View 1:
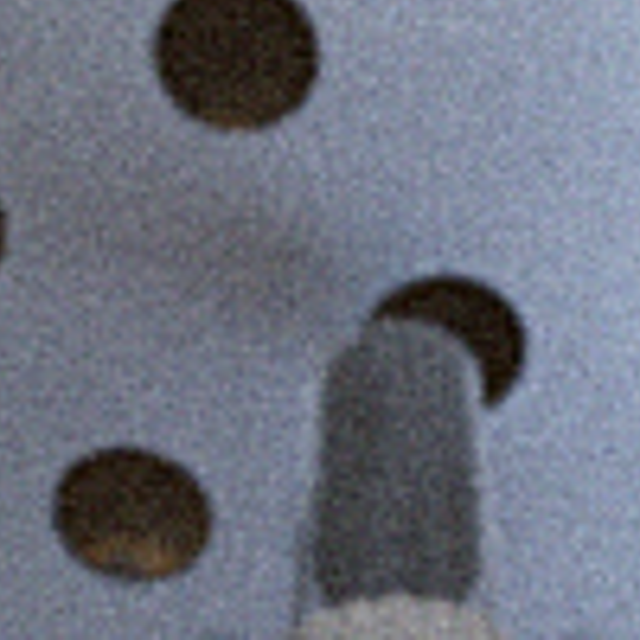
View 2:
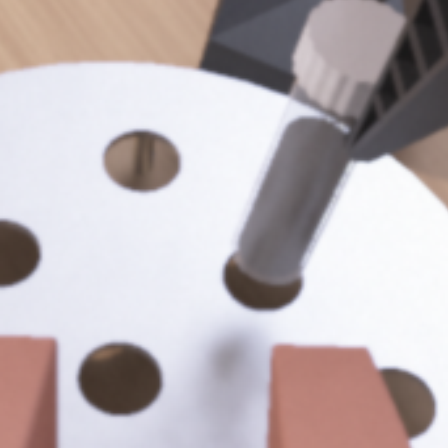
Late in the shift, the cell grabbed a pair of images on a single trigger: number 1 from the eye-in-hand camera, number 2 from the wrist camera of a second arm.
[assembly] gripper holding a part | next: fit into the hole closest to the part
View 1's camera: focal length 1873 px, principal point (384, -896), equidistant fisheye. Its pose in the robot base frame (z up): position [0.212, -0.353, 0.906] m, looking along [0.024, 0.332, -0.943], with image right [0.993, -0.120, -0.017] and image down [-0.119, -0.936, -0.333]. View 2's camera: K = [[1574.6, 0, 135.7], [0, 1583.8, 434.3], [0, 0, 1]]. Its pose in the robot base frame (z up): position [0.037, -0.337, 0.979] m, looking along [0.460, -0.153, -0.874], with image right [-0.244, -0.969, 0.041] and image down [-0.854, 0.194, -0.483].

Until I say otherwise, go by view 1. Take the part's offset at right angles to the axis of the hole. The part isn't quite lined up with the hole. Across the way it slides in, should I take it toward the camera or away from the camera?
away
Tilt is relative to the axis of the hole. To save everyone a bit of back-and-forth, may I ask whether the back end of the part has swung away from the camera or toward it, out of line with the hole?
Away
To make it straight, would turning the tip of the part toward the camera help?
No
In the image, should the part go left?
No
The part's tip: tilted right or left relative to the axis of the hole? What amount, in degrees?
left, 1°
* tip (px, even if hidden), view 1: (394, 383)
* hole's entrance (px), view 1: (444, 349)
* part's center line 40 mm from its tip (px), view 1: (396, 619)
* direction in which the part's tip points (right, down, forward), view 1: [0.00, 0.17, 0.98]
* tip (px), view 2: (268, 254)
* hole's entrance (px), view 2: (263, 277)
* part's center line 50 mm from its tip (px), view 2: (348, 75)
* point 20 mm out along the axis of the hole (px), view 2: (274, 218)
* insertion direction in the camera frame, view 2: [-0.04, 0.48, 0.87]
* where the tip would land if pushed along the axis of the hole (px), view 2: (259, 297)
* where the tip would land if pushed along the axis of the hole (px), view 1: (395, 336)
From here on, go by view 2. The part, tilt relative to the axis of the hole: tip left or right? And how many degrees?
left, 9°
